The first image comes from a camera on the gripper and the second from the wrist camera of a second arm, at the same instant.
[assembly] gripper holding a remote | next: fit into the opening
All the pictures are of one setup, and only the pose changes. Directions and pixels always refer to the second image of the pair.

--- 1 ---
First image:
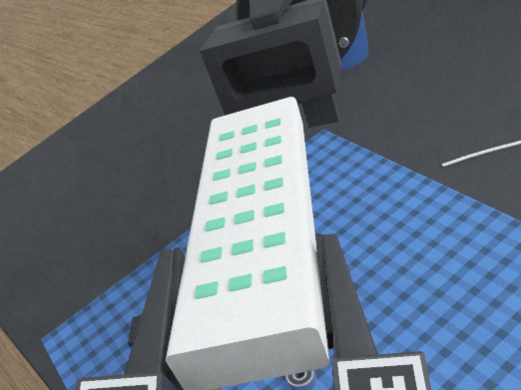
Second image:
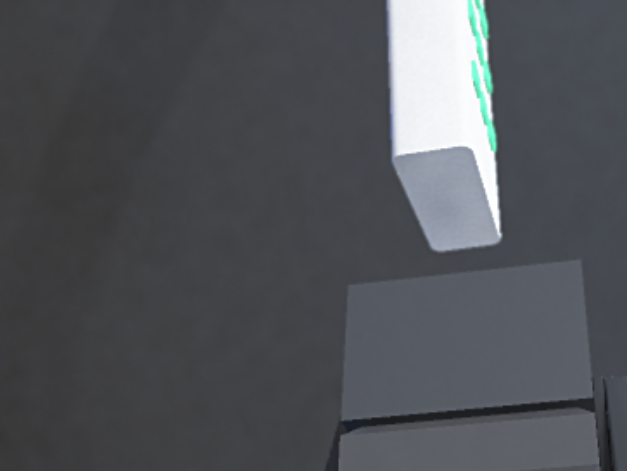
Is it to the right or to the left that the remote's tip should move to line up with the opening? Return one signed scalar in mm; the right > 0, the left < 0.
5
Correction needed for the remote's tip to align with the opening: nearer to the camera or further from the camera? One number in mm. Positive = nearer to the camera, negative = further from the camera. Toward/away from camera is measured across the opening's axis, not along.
1

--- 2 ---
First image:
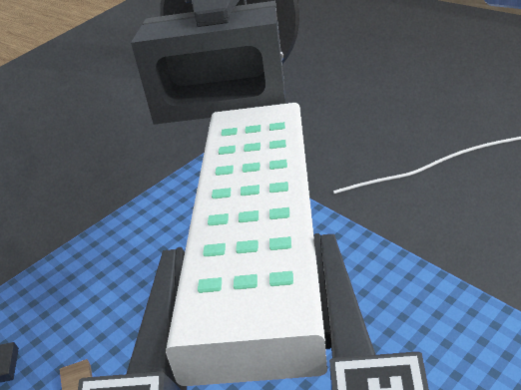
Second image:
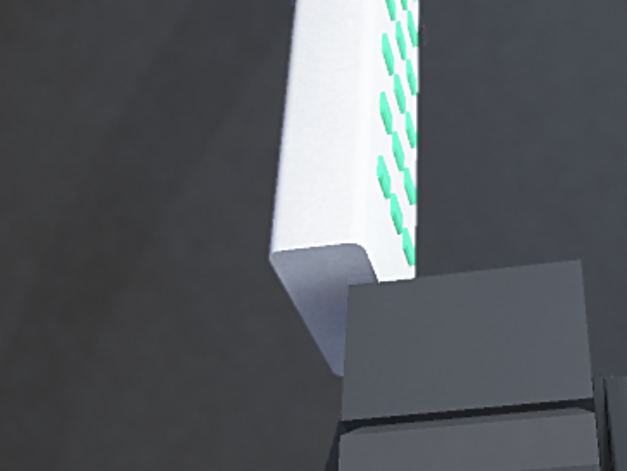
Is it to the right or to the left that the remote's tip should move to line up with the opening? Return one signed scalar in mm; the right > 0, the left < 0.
20
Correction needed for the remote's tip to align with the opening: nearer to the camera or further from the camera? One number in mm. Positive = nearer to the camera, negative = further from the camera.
-9

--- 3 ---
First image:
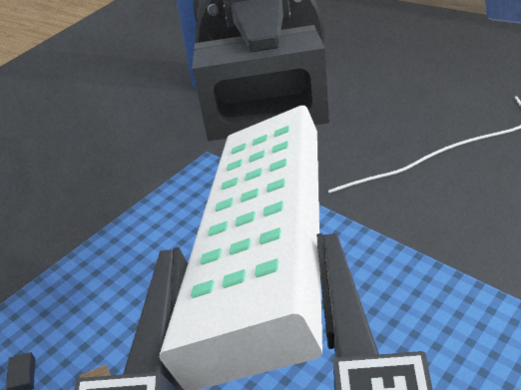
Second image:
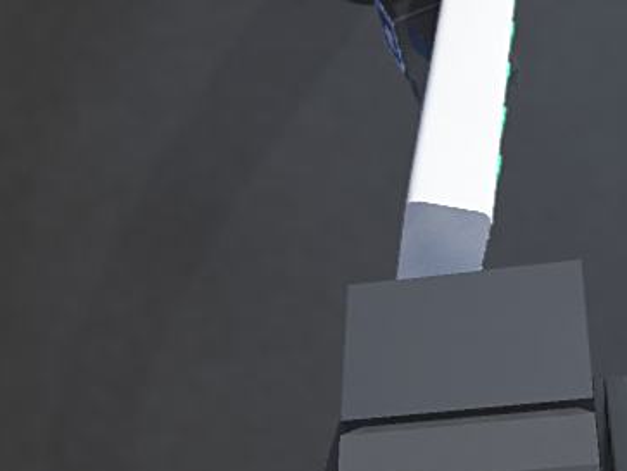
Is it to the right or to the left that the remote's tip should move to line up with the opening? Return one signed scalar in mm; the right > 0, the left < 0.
8
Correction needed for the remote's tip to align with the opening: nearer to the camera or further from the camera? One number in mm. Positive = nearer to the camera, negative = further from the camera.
0
